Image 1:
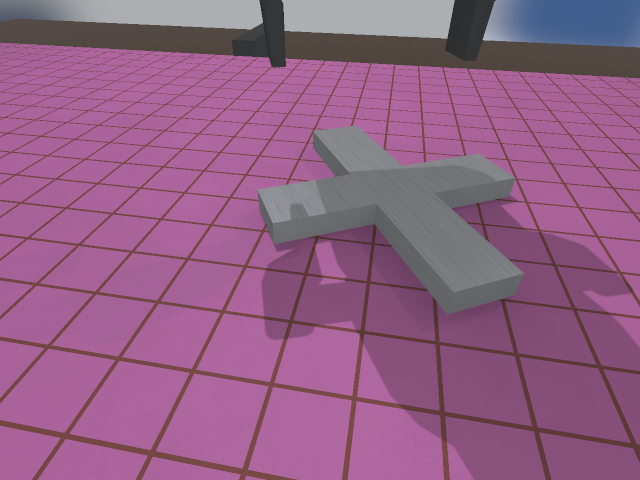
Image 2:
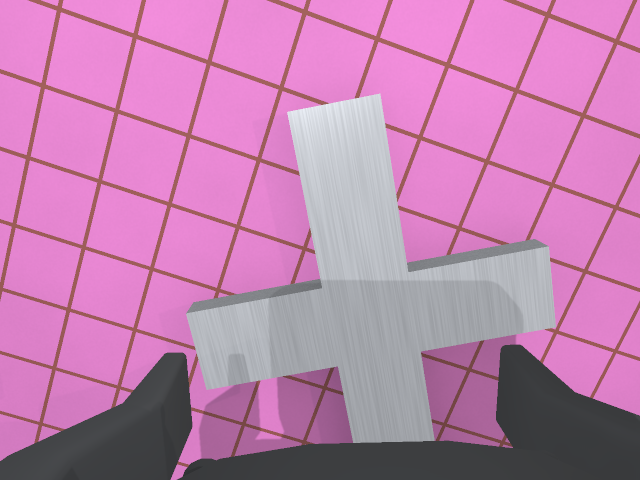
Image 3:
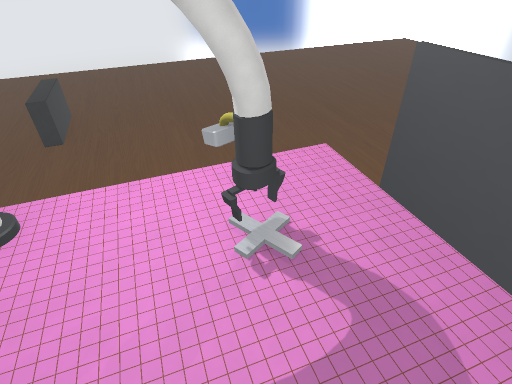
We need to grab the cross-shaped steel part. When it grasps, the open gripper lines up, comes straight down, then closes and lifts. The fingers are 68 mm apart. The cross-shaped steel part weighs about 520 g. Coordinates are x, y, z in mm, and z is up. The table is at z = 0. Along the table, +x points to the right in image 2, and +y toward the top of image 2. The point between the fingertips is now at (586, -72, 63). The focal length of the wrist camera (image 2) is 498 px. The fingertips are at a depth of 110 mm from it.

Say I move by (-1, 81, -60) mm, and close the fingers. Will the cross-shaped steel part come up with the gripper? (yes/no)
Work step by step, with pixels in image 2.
Open fingertips: (217, 43) and (444, 39)
Their height above the table: 3 mm
Way in: clear.
Between the pads: nothing. They close 6 mm to the side of it.
Answer: no

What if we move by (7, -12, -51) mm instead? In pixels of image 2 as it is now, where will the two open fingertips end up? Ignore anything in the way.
(250, 343) and (459, 339)

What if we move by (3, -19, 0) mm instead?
(205, 467) and (502, 460)

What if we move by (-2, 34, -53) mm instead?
(217, 201) and (438, 196)
